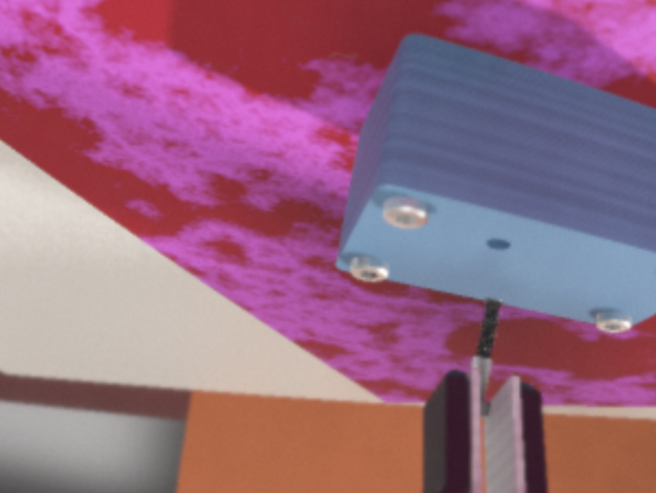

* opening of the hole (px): (498, 244)
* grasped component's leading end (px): (494, 298)
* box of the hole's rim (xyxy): [485, 238, 510, 249]
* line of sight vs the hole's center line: 65 degrees
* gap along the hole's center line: 9.7 mm
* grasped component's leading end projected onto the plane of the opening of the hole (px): (499, 240)
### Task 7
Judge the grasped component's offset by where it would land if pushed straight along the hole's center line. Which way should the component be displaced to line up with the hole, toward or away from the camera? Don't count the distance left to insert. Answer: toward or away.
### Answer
away
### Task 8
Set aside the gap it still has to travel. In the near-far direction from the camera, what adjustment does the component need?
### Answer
Move it farther from the camera.
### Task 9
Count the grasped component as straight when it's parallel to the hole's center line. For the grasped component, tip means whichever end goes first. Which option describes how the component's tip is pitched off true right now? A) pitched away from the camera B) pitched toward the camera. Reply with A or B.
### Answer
B
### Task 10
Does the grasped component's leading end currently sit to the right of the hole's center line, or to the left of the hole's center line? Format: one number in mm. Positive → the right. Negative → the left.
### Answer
0.2
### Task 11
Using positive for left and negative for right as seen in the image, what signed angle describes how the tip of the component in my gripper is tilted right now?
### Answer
-6°
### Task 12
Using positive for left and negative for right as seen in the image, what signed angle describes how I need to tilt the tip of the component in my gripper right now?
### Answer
6°
